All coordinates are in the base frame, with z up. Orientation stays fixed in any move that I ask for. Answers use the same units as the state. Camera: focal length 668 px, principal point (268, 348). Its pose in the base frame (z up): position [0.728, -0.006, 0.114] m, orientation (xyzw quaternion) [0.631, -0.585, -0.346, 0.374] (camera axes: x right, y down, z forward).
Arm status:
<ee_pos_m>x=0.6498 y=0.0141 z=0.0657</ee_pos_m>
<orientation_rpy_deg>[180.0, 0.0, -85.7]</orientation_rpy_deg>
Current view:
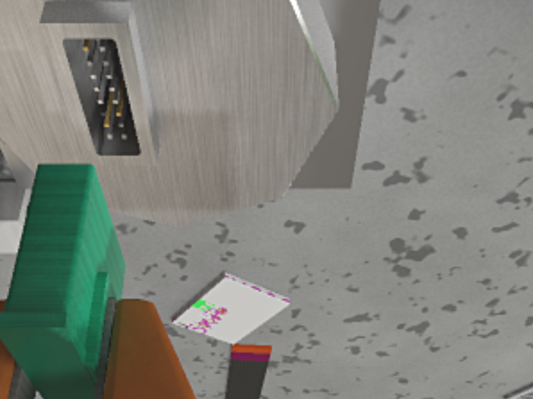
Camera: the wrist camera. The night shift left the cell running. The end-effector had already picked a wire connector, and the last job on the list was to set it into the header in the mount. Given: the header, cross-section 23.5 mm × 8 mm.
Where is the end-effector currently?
x=0.6498 y=0.0141 z=0.0657

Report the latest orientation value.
[180.0, 0.0, -85.7]

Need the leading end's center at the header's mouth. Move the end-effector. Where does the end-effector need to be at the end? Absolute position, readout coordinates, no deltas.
x=0.6498 y=0.0142 z=0.0415
